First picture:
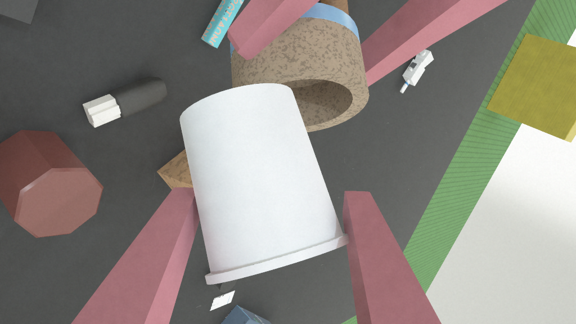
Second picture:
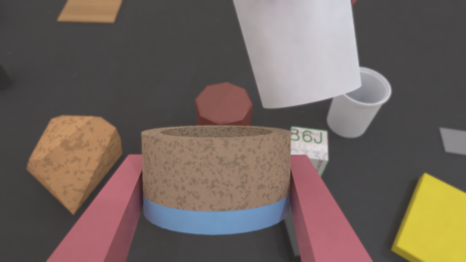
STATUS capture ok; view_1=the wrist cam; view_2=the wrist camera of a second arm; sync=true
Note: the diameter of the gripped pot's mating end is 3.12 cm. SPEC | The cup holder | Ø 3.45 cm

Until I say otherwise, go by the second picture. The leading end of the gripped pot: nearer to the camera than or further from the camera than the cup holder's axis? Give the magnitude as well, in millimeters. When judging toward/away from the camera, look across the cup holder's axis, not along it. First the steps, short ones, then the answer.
The second picture: leading end at (310, 95), cup holder at (216, 131)
The first picture: leading end at (237, 108), cup holder at (301, 106)
Let g be the gap along the axis, d the offset away from the second picture's camera, and s the offset to the right in the second picture
s ≈ 29.3 mm
In the second picture it looks 11.4 mm out along the axis: 1.0 g + 0.09 d - 0.01 s = 11.4
In the first picture it looks -17.3 mm across the axis (right is positive): -0.95 d - 0.32 s = -17.3
Solving: g = 10.9 mm, d = 8.3 mm
=> Further, 8.3 mm
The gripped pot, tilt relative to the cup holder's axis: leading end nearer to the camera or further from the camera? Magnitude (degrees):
Further, 6°
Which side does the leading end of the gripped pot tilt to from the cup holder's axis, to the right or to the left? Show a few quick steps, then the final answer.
Leading end at (310, 95)
20 mm back along its center line: (297, 33)
If it were straight, that would be at (311, 32)
The difference has a component of 14.9 px to the left
At about 3.22 px/mm, that's 14.9 / 3.22 = 4.6 mm
Its back end leans asin(4.6 / 20) = 13° that way, so its leading end points to the right
=> Right
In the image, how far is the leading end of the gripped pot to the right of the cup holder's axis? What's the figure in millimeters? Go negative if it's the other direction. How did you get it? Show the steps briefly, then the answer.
Leading end at (310, 95), cup holder at (216, 131)
Gap along the axis ≈ 11.0 mm
Pushed straight in, it lands at (309, 129)
Its miss has a component of 92.6 px to the right
Scale that way ≈ 3.16 px/mm
Offset = 92.6 / 3.16 = 29.3 mm
=> 29.3
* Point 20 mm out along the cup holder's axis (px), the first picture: (307, 162)
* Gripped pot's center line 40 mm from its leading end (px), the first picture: (277, 253)
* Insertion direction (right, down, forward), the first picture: [-0.09, -0.94, 0.33]
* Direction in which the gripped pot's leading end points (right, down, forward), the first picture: [-0.28, -0.95, 0.16]
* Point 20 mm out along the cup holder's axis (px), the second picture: (216, 65)
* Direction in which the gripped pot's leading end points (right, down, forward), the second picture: [0.24, 0.96, 0.17]
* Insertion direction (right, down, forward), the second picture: [0.00, 1.00, 0.09]
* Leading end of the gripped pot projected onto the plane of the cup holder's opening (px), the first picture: (235, 73)
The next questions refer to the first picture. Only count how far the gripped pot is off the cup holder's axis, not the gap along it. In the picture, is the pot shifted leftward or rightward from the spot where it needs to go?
It's shifted leftward.
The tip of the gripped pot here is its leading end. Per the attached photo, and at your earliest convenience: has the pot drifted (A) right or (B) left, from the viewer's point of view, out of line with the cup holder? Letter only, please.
B
